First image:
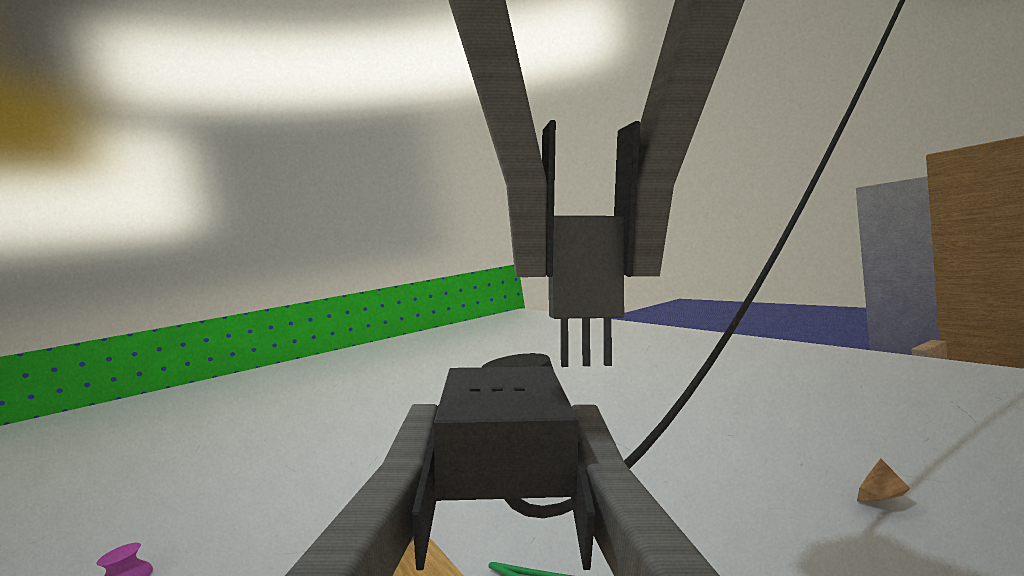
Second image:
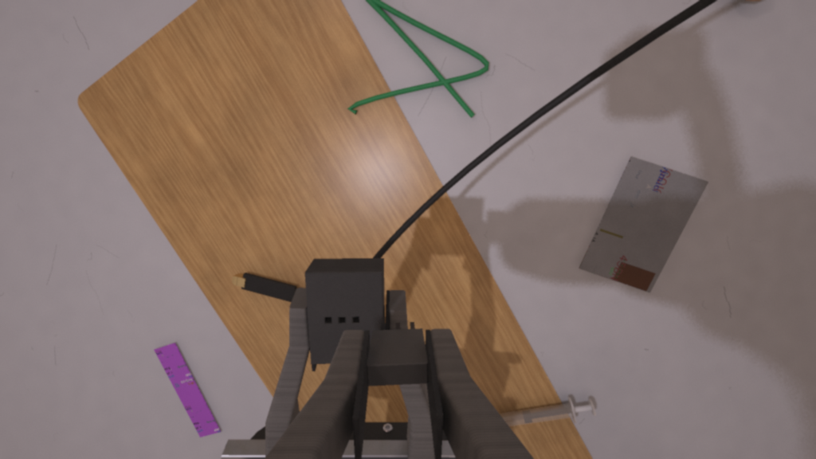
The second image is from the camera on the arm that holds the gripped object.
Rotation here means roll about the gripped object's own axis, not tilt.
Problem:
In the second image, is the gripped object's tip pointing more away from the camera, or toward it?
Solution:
Away
